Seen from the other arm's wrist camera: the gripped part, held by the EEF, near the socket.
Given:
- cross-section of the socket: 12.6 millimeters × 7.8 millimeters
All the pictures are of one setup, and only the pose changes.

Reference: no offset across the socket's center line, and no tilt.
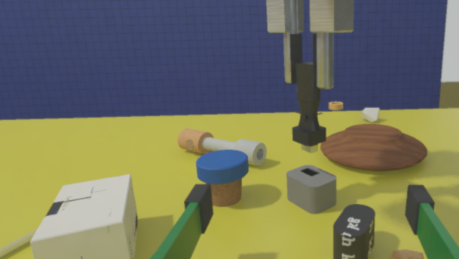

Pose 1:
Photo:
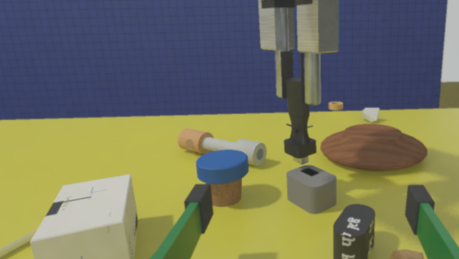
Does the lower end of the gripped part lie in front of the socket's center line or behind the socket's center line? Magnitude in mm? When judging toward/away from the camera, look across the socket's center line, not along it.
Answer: Behind, 9.1 mm

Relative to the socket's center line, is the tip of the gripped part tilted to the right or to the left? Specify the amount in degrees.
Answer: Right, 1 deg

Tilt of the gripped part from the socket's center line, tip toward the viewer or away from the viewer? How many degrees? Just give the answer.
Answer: Away, 1 deg
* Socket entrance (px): (309, 171)

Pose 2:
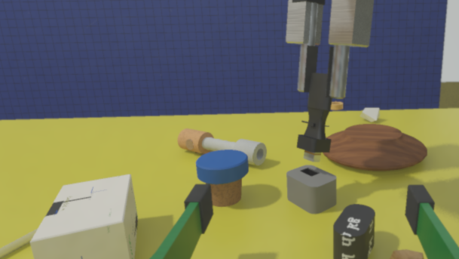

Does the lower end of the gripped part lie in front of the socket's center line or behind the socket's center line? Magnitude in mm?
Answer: In front, 0.6 mm

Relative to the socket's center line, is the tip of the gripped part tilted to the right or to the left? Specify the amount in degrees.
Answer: Left, 9 deg

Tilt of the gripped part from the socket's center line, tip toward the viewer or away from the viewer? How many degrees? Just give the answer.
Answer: Toward, 12 deg
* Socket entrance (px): (309, 171)

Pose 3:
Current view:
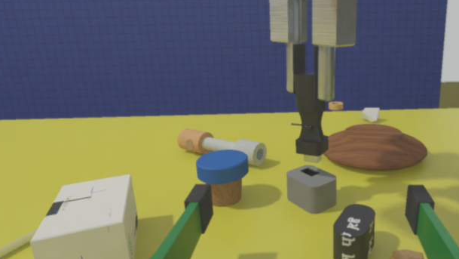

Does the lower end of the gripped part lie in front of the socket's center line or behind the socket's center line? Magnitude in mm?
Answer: In front, 2.4 mm

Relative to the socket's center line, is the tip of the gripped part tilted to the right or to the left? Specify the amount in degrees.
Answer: Right, 1 deg

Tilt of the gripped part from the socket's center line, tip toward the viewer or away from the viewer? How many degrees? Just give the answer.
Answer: Toward, 2 deg
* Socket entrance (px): (309, 171)

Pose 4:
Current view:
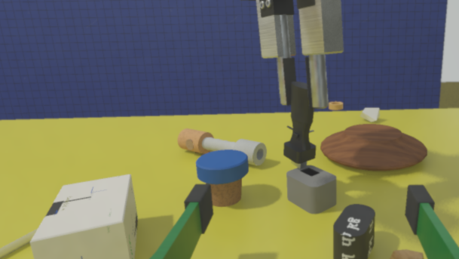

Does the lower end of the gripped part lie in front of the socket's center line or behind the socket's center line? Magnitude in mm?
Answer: Behind, 9.9 mm

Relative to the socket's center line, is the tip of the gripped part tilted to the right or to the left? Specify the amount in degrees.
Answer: Left, 4 deg

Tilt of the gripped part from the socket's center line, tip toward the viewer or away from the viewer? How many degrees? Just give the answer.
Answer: Away, 6 deg
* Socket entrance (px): (309, 171)

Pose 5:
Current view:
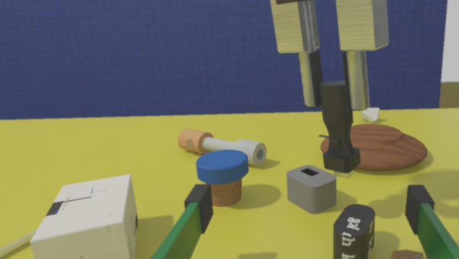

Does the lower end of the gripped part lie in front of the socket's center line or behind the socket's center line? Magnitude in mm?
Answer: In front, 22.5 mm

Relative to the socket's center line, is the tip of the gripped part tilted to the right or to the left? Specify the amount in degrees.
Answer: Right, 6 deg

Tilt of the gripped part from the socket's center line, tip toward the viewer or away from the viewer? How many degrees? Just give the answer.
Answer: Away, 3 deg
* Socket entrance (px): (309, 171)

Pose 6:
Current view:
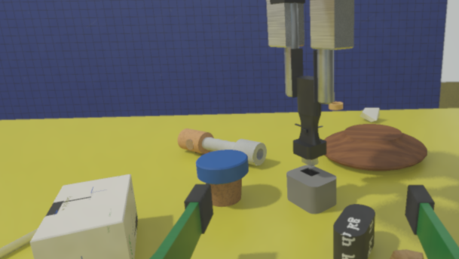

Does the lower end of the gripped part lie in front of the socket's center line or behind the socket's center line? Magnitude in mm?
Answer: In front, 0.1 mm

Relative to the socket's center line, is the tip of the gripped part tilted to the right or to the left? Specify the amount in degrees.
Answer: 0 deg

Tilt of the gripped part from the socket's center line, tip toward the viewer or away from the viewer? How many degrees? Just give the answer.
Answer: 0 deg
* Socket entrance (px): (309, 171)

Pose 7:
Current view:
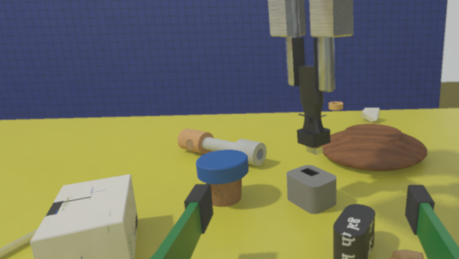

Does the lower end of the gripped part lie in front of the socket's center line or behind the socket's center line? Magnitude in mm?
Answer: Behind, 2.7 mm

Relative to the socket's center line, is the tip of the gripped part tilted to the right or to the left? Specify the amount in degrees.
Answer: Right, 2 deg

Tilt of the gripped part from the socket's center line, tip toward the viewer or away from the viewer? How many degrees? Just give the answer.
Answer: Toward, 1 deg
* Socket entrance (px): (309, 171)
